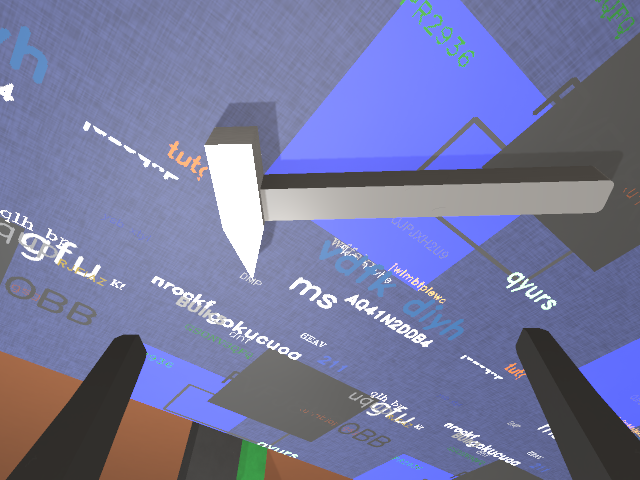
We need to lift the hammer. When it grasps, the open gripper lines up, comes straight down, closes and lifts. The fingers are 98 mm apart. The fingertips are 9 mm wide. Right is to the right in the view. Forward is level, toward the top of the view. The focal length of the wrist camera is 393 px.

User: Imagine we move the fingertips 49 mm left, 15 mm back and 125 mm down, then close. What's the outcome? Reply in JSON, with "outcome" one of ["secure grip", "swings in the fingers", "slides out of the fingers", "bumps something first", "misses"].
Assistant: {"outcome": "misses"}

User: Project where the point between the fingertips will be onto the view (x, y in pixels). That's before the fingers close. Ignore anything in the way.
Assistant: [233, 169]

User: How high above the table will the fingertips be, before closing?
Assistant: 30 mm
